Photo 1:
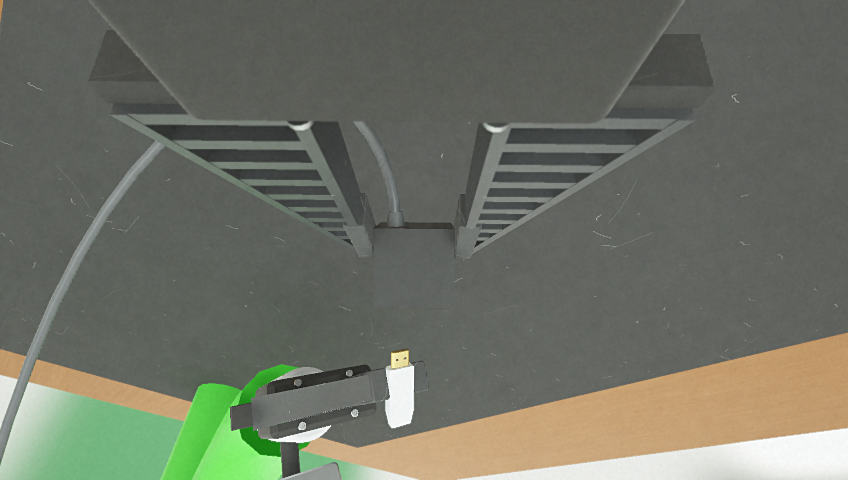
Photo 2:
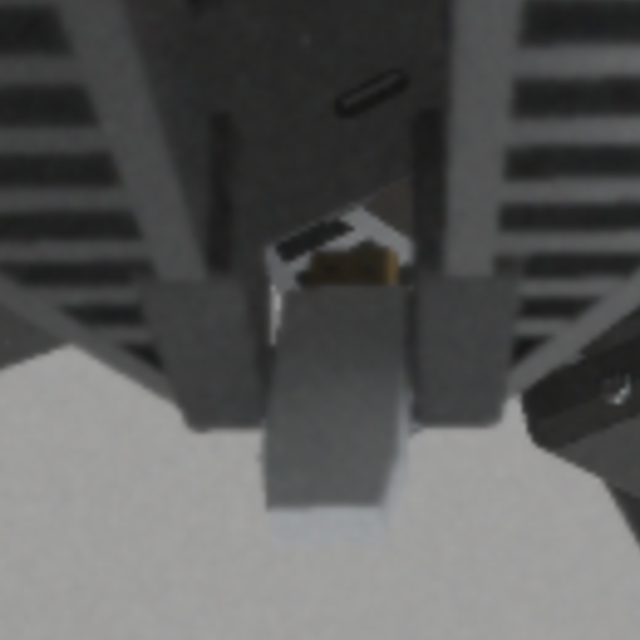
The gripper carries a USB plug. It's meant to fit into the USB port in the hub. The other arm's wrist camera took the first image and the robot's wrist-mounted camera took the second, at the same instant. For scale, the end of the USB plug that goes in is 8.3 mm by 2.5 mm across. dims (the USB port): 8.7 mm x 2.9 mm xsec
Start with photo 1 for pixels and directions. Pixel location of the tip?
(399, 350)
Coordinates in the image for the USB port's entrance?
(395, 301)
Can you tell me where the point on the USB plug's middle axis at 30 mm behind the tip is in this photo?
(399, 416)
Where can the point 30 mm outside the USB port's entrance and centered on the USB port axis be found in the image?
(395, 367)
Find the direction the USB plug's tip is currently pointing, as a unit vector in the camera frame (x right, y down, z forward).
[0.01, -0.99, -0.12]
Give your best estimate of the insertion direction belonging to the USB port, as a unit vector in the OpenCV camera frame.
[0.01, -0.99, -0.13]
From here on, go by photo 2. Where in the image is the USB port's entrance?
(370, 94)
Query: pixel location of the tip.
(353, 256)
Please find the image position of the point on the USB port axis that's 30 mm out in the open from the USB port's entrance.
(348, 290)
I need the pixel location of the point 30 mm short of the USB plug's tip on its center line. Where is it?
(330, 495)
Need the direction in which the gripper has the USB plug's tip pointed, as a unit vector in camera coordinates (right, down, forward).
[0.04, -0.66, 0.75]
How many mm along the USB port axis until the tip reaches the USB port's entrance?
21 mm
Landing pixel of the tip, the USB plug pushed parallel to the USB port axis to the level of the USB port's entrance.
(368, 123)
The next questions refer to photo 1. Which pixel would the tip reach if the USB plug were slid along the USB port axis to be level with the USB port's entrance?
(400, 303)
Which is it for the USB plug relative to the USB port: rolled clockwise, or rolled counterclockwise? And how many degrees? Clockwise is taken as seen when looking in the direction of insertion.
clockwise, 29°
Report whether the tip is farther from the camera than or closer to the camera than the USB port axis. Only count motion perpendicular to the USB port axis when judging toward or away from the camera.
closer
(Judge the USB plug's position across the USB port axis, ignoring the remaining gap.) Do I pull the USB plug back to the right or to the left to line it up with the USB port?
left
